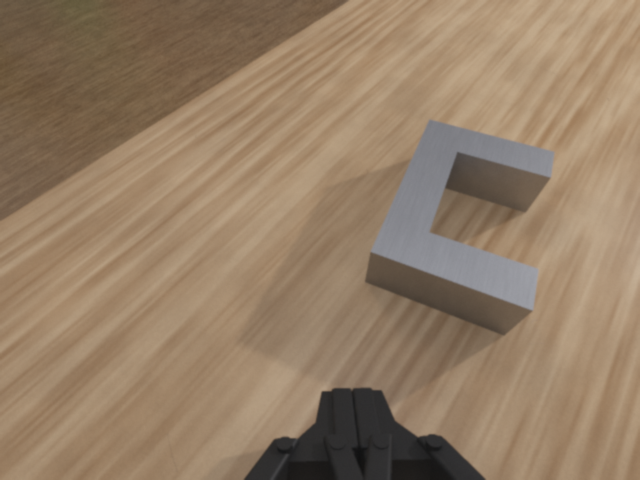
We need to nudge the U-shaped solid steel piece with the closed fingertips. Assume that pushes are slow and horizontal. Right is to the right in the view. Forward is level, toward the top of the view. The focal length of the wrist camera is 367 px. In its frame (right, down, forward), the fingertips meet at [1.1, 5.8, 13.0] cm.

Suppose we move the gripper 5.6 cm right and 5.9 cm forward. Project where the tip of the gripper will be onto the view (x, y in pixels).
[470, 259]

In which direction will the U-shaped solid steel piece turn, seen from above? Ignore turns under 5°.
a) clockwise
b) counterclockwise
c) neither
b
